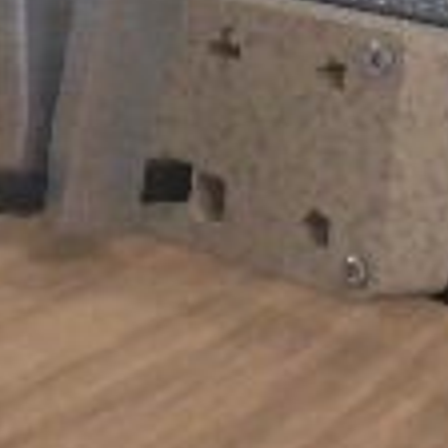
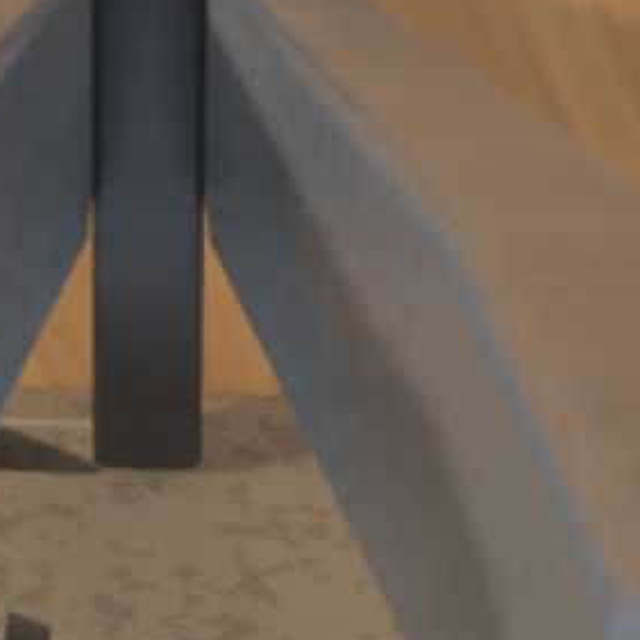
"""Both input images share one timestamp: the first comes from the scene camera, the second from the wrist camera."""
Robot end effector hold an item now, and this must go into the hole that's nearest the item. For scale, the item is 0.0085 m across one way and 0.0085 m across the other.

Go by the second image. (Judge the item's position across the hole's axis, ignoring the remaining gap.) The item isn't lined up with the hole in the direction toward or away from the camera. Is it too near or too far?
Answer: Too near

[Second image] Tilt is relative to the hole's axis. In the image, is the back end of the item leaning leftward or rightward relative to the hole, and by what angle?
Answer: Leftward, 2°

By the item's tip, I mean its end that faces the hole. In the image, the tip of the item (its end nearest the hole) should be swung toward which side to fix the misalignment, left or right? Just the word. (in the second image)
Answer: left

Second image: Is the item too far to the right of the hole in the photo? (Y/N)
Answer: Y

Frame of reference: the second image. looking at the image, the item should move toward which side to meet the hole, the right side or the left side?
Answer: the left side
